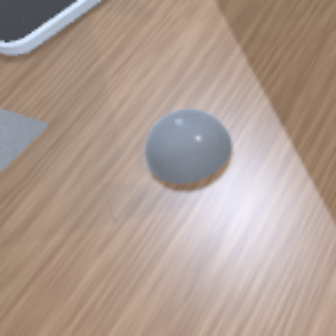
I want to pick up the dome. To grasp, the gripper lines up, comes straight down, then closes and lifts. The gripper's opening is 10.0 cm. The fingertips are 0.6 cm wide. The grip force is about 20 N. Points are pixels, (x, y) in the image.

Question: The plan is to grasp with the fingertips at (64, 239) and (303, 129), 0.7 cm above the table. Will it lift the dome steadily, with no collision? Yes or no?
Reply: No
